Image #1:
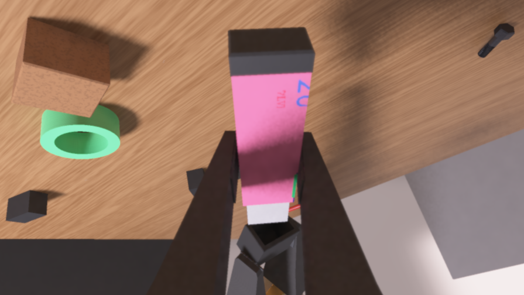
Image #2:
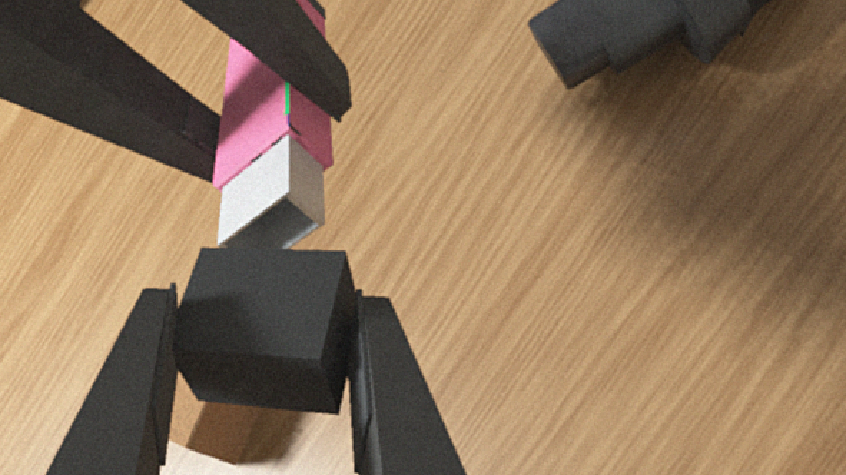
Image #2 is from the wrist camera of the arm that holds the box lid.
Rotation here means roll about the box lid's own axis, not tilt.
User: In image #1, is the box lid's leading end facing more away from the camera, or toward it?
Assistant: Toward
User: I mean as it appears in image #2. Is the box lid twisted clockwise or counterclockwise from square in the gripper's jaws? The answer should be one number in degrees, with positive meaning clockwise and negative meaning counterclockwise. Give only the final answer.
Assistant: -16
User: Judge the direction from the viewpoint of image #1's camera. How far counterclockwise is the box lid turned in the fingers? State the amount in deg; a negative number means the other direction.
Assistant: -16
